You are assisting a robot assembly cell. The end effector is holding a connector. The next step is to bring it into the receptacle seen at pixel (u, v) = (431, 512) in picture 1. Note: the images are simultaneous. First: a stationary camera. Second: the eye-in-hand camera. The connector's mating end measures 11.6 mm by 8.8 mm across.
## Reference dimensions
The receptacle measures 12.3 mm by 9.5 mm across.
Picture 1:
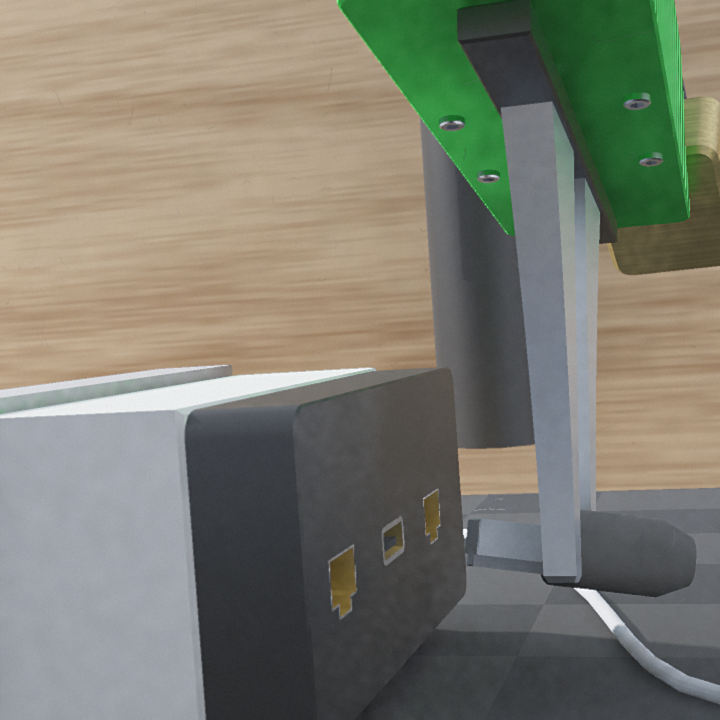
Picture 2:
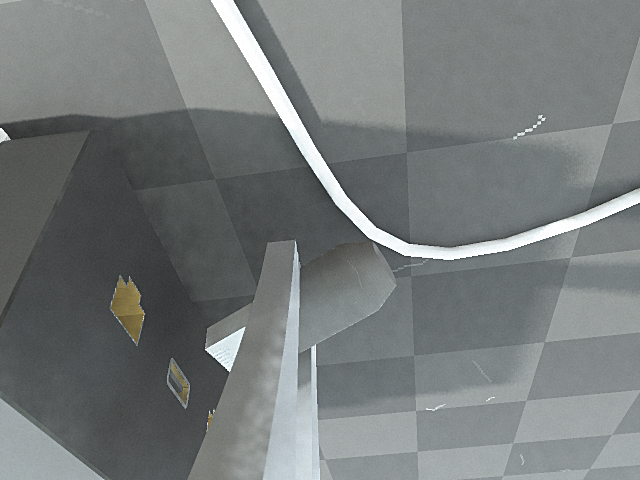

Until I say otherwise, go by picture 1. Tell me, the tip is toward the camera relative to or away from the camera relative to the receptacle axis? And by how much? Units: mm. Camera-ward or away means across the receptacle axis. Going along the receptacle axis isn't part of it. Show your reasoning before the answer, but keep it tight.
Picture 1: tip at (472, 536), receptacle at (431, 512)
Picture 2: tip at (221, 354), receptacle at (128, 310)
Let g be the gap along the axis, d the offset away from picture 1's camera, and s the offset downward in picture 1
s ≈ 4.8 mm
In picture 1 it looks 7.4 mm out along the axis: 0.97 g + 0.25 d = 7.4
In picture 2 it looks 11.7 mm across the axis (down is positive): -0.74 d - 0.67 s = 11.7
Solving: g = 12.8 mm, d = -20.2 mm
Answer: toward, 20.2 mm
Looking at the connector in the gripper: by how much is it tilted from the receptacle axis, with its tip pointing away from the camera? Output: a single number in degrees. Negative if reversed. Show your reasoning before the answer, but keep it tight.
If it were straight, the connector would be seen about 78° from end-on
It's seen about 102° from end-on
Its tail end leans 102 - 78 = 24° away from the camera, so its tip points toward the camera
Answer: -24
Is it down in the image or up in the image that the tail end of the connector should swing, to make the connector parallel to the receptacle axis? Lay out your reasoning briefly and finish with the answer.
Tip at (472, 536)
30 mm back along its center line: (626, 554)
If it were straight, that would be at (635, 533)
The difference has a component of 21.8 px down in the image
At about 5.47 px/mm, that's 21.8 / 5.47 = 4.0 mm
Its tail end leans asin(4.0 / 30) = 8° that way, so its tip points up in the image
Answer: up
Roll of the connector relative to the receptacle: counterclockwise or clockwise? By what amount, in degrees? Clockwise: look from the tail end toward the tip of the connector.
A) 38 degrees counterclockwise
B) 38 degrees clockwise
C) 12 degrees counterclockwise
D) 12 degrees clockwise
D
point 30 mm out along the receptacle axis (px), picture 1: (577, 509)
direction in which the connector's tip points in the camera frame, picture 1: [-0.99, -0.13, -0.10]
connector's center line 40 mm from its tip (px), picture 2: (376, 266)
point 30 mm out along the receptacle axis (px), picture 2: (280, 295)
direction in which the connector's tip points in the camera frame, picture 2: [-0.84, 0.50, 0.20]
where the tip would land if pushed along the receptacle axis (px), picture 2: (166, 359)
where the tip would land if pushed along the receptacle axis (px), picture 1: (406, 537)
